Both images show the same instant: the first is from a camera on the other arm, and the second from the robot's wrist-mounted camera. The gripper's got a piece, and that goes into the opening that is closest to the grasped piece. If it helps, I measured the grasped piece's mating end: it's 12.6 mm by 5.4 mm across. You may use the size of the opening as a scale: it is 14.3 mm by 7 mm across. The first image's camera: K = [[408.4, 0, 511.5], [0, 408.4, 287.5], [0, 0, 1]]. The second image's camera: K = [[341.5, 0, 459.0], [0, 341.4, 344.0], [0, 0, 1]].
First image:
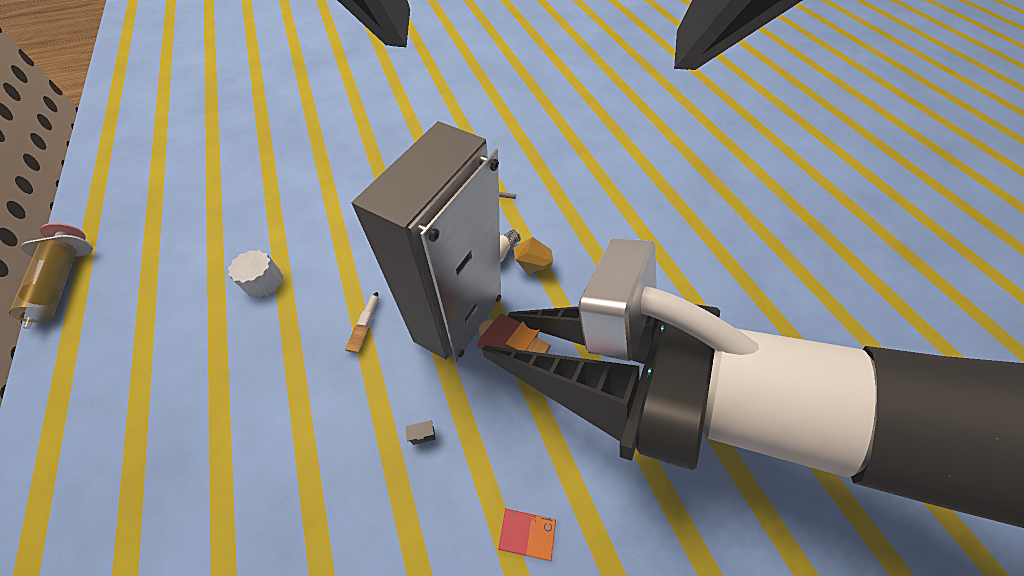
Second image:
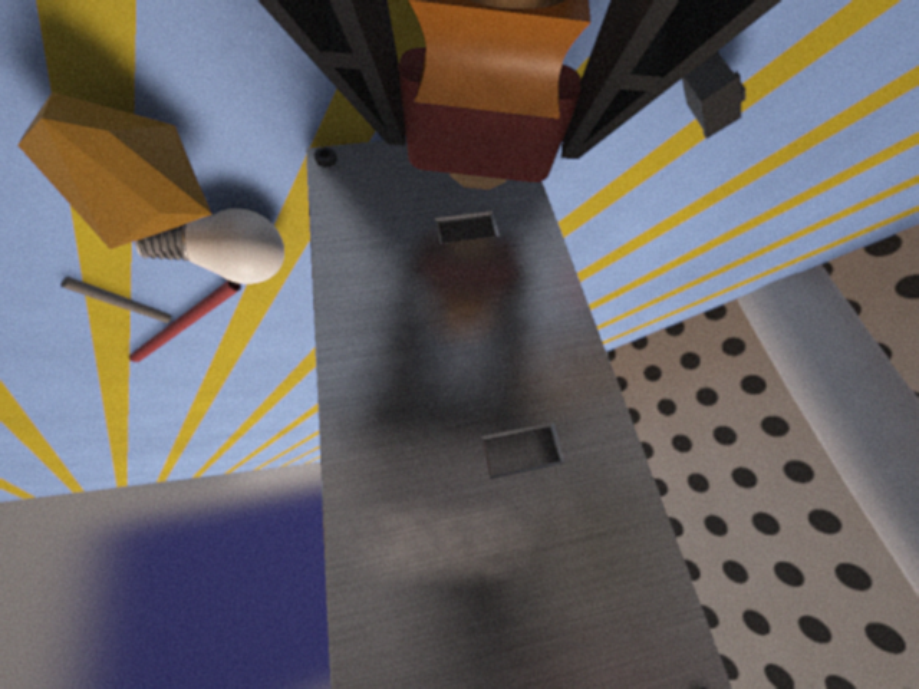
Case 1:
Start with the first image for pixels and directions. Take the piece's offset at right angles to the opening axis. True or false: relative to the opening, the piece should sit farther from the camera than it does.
False
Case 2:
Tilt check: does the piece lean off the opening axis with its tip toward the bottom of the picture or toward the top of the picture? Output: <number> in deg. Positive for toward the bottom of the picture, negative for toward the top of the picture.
-1
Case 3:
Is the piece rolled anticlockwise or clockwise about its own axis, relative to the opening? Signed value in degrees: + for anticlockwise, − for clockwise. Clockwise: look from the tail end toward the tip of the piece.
-16
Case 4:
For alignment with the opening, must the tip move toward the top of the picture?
Yes
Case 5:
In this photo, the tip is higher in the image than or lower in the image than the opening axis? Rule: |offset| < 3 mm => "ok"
Lower
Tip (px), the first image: [481, 325]
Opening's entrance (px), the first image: [471, 312]
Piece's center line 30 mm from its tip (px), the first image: [519, 346]
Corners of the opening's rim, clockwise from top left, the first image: [476, 302], [477, 307], [466, 323], [465, 318]
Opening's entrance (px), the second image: [466, 227]
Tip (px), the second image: [476, 184]
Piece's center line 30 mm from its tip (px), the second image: [496, 30]
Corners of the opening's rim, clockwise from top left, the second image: [437, 219], [490, 213], [496, 234], [442, 241]
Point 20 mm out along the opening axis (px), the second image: [472, 159]
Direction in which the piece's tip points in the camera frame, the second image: [-0.06, 0.38, 0.92]
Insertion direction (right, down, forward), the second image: [-0.04, 0.37, 0.93]
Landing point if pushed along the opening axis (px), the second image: [473, 212]
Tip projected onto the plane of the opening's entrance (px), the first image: [469, 319]
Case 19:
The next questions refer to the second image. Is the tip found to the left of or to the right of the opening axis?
Right
